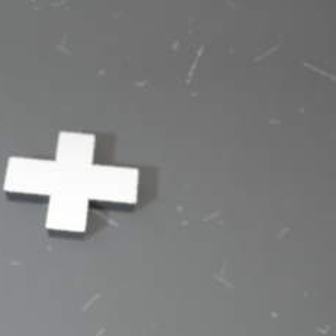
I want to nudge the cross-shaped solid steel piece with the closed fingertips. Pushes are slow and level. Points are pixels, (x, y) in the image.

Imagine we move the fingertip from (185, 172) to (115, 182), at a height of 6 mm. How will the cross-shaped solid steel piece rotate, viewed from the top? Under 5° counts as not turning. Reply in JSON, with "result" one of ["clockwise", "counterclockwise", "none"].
{"result": "none"}
